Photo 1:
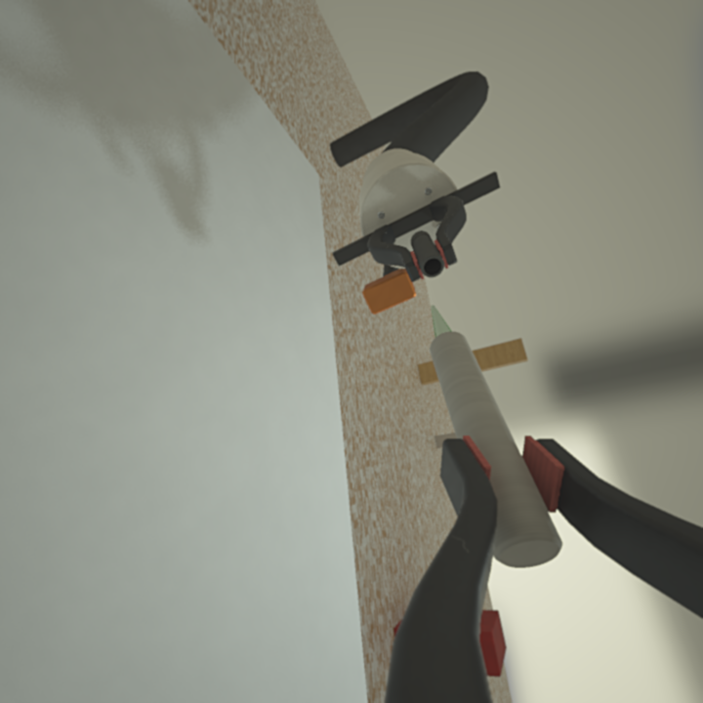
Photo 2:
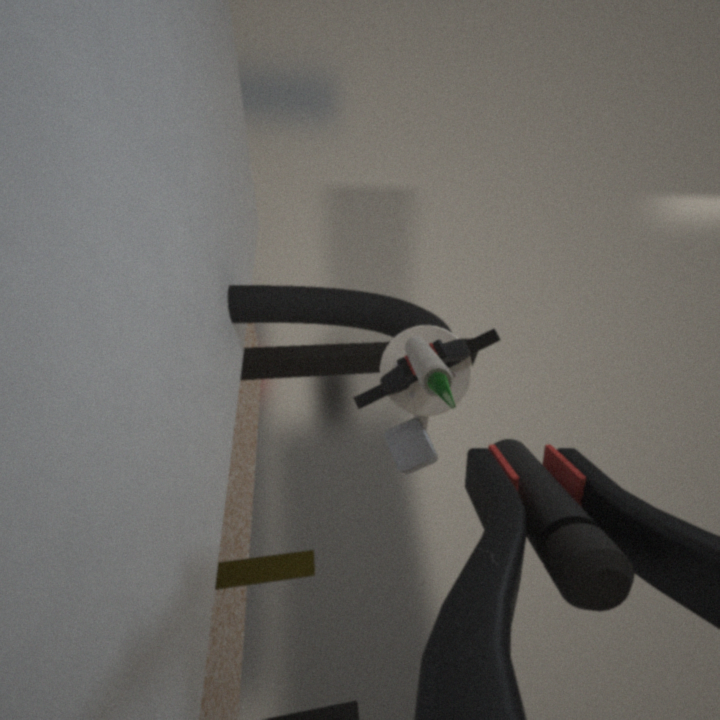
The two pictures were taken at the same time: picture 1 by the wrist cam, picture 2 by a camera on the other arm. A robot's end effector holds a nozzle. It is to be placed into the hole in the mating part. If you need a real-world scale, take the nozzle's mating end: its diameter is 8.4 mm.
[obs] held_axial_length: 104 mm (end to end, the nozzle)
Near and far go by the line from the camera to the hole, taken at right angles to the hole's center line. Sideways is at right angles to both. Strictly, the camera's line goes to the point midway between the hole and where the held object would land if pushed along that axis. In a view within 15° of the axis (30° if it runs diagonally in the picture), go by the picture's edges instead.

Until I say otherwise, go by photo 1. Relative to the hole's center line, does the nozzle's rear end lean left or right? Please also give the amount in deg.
0 degrees
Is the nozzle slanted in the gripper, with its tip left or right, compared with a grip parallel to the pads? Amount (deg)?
0 degrees
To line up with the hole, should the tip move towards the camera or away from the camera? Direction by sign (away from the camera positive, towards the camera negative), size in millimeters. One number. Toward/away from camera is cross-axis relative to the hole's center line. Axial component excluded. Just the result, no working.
-3
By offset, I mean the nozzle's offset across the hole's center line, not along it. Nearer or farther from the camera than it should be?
farther
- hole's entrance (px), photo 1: (432,266)
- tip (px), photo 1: (432,306)
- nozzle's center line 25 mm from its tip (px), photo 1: (445,338)
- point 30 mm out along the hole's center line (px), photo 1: (445,294)
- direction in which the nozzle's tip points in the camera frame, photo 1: [-0.02, -0.60, 0.80]
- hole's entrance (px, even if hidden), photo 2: (506,459)
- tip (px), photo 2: (453,406)
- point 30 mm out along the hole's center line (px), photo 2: (473,415)
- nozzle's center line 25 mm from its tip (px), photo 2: (439,385)
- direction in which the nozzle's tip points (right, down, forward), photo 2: [0.00, 0.25, -0.97]
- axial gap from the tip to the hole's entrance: 31 mm
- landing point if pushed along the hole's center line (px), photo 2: (480,449)
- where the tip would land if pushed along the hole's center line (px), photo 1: (421,277)
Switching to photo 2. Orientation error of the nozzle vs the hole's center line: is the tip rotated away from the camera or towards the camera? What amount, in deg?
0 degrees
